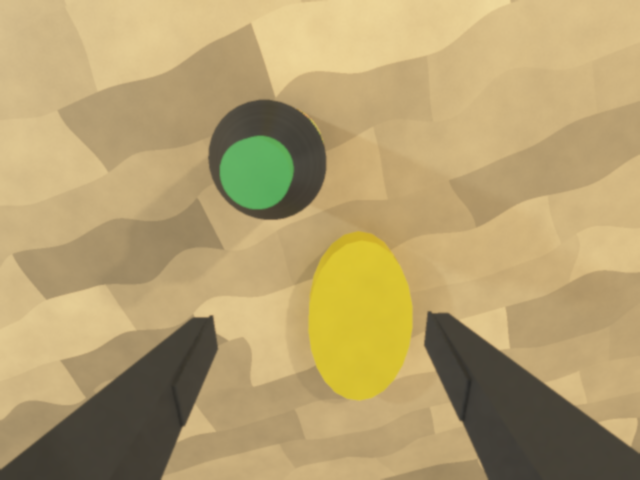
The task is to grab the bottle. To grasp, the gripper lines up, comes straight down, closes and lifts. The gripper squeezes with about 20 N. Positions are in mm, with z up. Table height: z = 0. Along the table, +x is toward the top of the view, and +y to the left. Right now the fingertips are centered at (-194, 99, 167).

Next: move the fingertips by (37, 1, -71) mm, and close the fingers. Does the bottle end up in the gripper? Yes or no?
No
